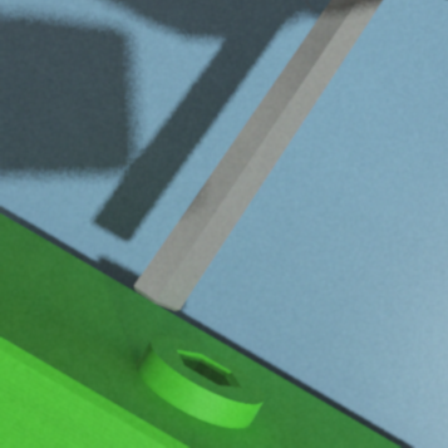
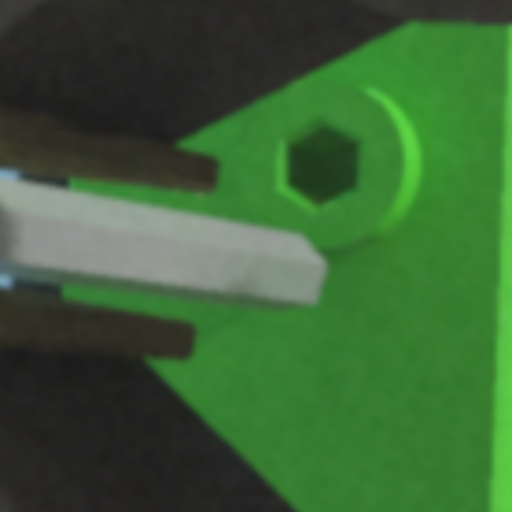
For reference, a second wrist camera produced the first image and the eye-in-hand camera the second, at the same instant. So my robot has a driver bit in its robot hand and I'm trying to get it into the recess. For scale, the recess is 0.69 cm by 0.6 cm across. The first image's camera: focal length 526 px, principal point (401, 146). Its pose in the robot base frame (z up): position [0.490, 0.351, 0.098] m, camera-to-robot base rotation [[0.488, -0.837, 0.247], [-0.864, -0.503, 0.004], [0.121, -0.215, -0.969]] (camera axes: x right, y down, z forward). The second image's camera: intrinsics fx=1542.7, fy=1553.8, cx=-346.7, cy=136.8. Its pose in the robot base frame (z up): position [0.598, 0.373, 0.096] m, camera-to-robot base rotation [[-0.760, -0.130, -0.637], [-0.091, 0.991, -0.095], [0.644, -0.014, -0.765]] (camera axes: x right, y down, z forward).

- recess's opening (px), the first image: (209, 368)
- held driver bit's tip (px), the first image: (156, 298)
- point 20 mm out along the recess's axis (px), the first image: (304, 214)
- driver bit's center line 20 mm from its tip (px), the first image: (254, 152)
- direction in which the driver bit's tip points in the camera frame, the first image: [-0.49, 0.83, -0.25]
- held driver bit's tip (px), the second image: (292, 274)
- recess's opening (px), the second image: (319, 164)
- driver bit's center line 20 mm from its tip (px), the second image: (155, 252)
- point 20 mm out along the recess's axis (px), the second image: (191, 132)
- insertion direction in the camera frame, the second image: [0.76, 0.13, 0.64]
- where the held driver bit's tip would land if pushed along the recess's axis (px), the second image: (312, 277)
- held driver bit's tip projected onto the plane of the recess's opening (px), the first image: (137, 326)
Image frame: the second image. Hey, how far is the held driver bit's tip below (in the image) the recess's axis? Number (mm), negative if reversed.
9.3
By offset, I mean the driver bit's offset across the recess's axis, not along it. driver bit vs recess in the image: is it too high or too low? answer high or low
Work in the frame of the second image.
low
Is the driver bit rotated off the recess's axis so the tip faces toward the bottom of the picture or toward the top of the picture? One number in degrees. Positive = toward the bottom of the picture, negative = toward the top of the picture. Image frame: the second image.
0.2
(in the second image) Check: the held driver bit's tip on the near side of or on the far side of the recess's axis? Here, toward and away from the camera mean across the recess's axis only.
near side
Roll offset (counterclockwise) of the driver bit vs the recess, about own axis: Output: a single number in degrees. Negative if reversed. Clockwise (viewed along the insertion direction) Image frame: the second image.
-15.0
